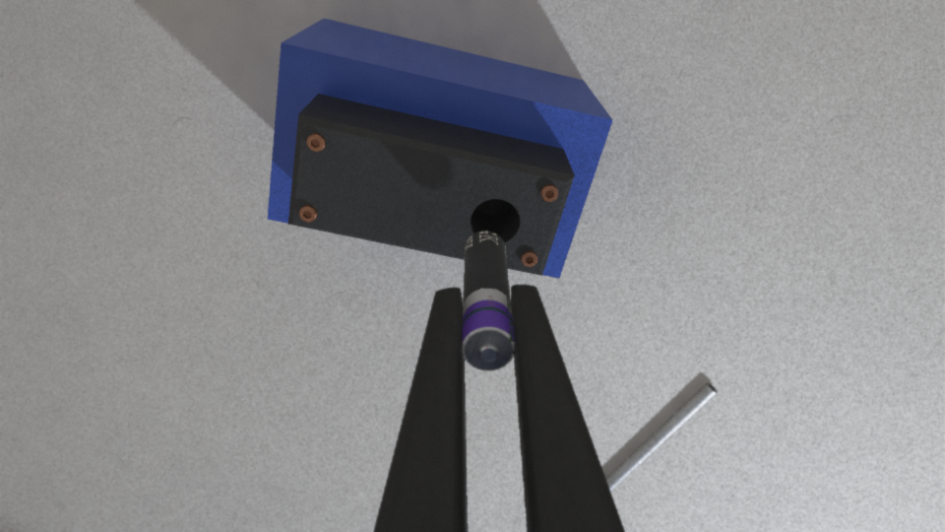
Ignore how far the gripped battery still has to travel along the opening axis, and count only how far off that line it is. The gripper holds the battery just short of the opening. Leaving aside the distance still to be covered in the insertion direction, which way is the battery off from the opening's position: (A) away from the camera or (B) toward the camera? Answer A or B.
A
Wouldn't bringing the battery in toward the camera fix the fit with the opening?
Yes
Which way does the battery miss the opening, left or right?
left
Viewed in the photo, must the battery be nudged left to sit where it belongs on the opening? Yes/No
No
